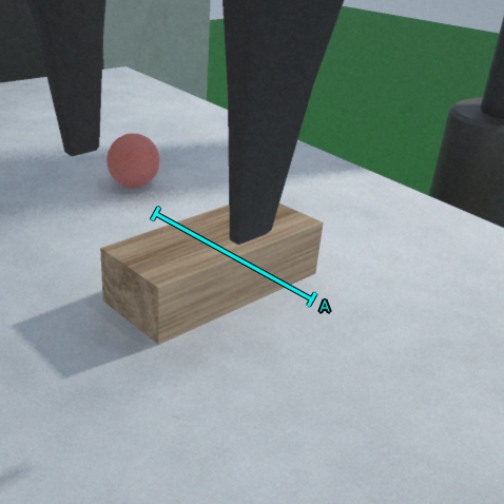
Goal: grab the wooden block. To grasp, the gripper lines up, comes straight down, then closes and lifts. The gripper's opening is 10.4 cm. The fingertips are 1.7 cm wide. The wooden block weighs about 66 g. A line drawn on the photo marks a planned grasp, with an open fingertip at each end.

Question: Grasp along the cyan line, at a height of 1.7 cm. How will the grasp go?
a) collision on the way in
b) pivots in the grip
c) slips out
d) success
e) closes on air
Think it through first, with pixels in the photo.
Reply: Open fingertips: [155, 213] and [311, 299]
Way in: clear.
The fingers overlap it by 1.0 cm from their tips.
Width at the pads: 4.1 cm
Once gripped, the pads press on it head-on.
Weight: about 66 g
Center of mass: [214, 261], 0.6 cm horizontally from the middle of where it's gripped
The pads can hold that.
Answer: d
